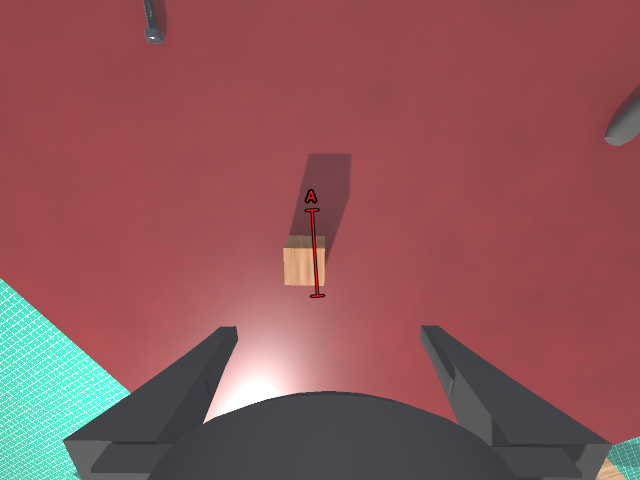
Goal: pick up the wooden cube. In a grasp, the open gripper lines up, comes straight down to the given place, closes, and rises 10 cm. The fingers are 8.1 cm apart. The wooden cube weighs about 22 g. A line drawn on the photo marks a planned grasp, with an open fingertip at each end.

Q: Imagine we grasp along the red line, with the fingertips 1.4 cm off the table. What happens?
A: It's held firmly, and lifts cleanly.
